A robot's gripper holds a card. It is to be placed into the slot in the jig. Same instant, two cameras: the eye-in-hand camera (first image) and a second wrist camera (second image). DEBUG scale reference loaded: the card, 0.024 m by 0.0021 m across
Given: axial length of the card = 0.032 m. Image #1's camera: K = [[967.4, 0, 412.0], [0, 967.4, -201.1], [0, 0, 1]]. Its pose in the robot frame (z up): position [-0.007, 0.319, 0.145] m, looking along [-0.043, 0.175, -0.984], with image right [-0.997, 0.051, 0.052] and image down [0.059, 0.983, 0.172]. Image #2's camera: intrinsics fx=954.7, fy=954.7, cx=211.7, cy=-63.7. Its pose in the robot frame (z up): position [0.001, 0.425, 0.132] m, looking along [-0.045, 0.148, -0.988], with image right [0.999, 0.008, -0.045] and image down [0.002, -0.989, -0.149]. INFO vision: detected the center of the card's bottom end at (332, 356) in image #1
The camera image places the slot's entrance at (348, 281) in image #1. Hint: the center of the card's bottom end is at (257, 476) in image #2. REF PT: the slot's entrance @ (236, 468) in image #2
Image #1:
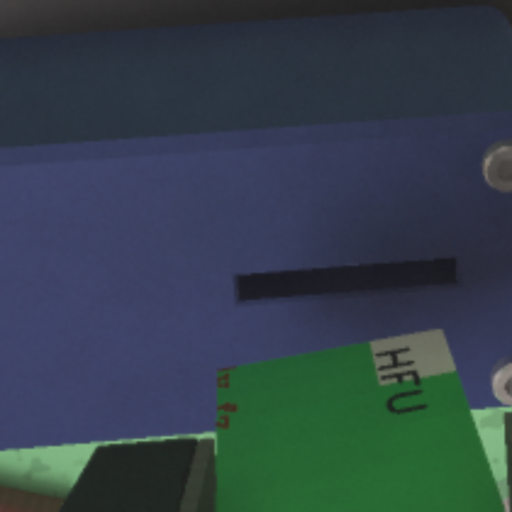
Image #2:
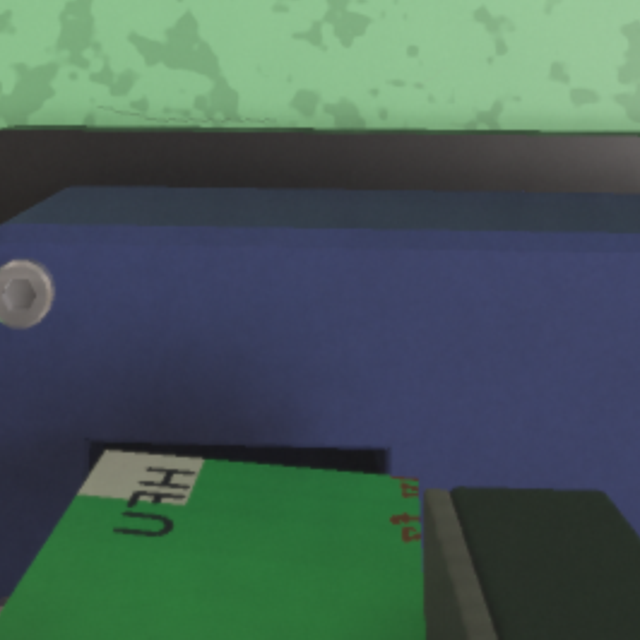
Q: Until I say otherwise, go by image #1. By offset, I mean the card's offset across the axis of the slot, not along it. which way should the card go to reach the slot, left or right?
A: right
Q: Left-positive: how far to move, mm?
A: -1.5 mm
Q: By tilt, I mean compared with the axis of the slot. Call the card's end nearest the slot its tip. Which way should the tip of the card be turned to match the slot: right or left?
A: Right
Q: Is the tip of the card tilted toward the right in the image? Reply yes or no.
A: no
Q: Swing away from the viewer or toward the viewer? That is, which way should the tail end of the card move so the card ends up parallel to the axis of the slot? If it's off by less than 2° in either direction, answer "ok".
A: away
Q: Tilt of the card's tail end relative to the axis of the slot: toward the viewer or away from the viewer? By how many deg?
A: toward, 5°
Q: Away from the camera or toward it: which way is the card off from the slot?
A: away
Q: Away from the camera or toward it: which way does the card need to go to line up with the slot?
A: toward
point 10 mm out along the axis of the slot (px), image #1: (347, 344)
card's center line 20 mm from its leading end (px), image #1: (357, 507)
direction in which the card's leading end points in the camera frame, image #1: [-0.19, -0.09, 0.98]
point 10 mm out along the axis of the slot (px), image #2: (233, 522)
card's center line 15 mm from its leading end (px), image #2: (223, 595)
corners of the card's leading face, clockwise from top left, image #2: (106, 449), (418, 476), (418, 506), (106, 476)
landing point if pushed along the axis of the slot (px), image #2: (257, 436)
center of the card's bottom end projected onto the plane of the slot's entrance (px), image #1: (334, 302)
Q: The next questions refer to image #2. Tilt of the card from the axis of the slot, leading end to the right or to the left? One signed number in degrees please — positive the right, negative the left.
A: 8
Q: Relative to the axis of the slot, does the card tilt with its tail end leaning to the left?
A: yes
